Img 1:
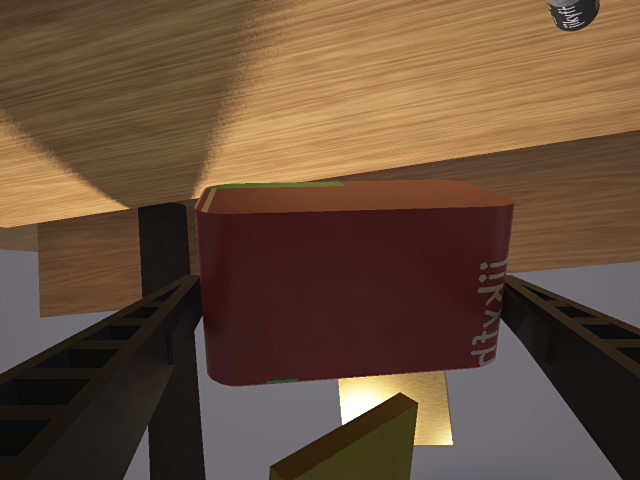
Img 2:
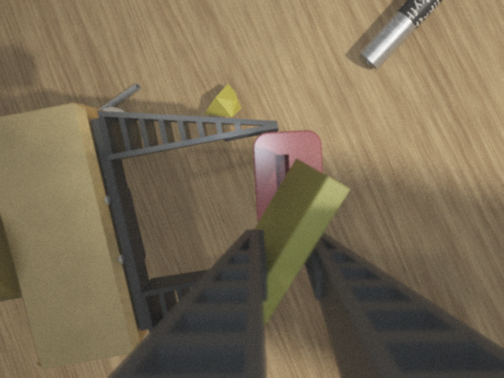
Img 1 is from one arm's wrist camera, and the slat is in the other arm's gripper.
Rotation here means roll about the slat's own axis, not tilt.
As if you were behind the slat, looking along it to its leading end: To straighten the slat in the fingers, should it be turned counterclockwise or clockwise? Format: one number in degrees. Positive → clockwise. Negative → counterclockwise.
-30.8
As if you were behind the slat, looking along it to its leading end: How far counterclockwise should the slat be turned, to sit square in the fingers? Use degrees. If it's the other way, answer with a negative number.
30.8
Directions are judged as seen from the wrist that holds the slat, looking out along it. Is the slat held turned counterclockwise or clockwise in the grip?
clockwise
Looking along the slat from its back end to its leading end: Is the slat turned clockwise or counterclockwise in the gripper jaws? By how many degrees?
clockwise, 30.8°
